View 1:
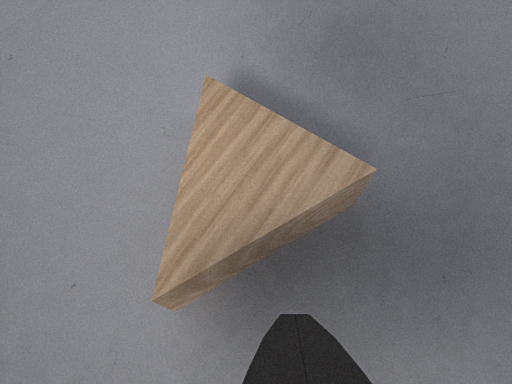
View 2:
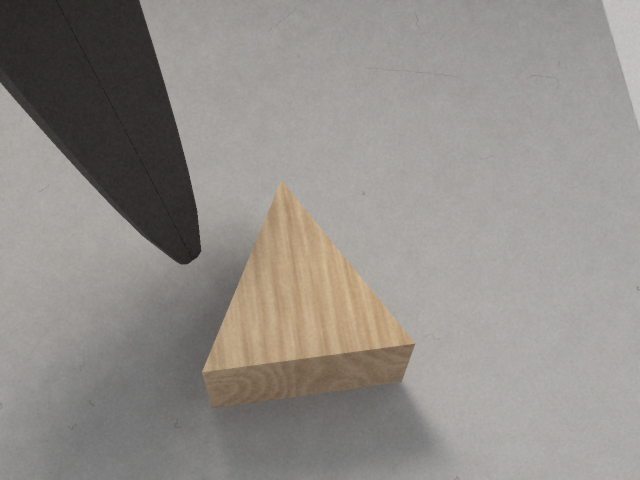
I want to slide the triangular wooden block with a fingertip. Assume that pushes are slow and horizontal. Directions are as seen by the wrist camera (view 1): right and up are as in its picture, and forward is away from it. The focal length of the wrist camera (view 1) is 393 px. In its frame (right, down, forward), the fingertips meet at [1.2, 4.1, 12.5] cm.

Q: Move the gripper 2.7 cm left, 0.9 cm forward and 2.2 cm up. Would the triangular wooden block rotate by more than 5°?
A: Yes.
